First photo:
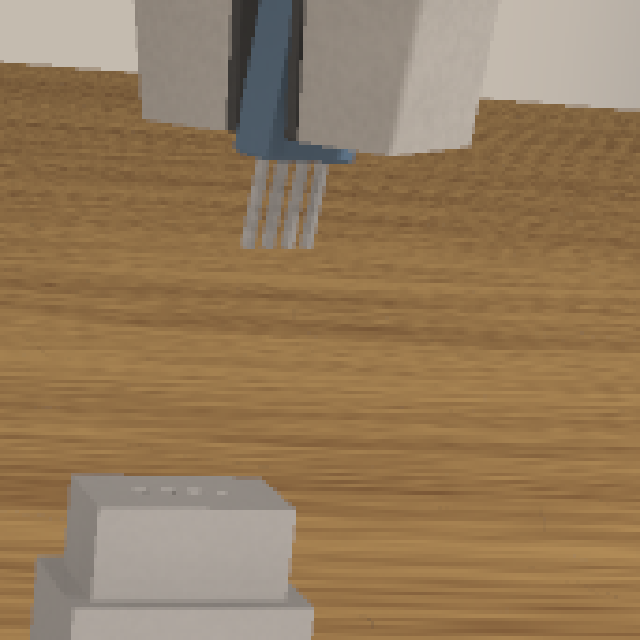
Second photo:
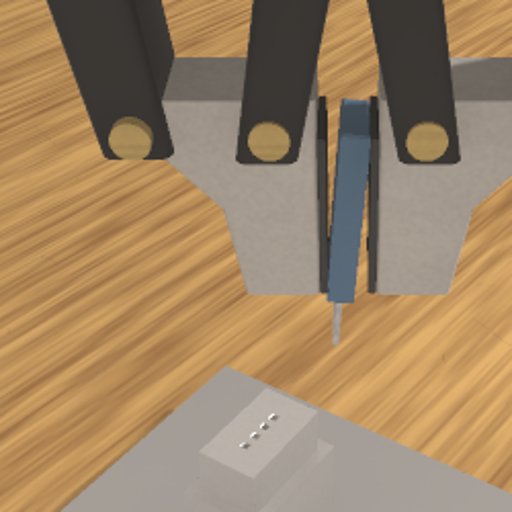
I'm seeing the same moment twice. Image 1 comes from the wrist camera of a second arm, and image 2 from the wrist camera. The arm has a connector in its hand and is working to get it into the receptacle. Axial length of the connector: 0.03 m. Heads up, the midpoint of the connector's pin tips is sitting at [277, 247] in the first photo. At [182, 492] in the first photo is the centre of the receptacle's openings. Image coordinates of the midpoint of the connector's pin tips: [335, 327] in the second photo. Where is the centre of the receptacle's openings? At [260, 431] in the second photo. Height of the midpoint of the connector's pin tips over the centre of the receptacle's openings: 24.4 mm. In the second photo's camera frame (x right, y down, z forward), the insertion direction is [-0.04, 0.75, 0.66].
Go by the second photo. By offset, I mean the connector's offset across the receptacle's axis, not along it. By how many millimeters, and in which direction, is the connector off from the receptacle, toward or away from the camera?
4.7 mm toward the camera

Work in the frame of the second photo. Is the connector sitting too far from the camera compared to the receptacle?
No

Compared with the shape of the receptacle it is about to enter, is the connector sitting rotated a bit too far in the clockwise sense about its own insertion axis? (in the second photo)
No

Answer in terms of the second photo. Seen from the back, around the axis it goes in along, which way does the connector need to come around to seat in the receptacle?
Clockwise

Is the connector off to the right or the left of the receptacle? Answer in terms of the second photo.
It's off to the right.

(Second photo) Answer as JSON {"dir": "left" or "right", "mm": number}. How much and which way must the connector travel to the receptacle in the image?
{"dir": "left", "mm": 11.0}

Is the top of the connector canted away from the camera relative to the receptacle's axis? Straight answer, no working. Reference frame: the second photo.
yes

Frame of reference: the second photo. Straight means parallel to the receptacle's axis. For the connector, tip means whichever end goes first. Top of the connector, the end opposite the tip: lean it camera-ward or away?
Camera-ward

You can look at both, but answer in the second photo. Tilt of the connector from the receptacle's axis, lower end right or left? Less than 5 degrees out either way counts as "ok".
ok

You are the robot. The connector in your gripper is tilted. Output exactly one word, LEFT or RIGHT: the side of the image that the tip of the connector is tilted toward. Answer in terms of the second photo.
LEFT
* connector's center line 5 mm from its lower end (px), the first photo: [288, 187]
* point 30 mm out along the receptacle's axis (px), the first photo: [216, 156]
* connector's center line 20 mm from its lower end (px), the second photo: [348, 195]
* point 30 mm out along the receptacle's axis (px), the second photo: [255, 272]
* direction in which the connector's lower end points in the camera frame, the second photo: [-0.09, 0.78, 0.61]
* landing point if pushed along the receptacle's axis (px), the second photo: [331, 452]
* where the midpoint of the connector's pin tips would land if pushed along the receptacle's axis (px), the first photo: [246, 532]

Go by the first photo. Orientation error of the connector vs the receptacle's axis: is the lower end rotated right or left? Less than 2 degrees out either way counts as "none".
left
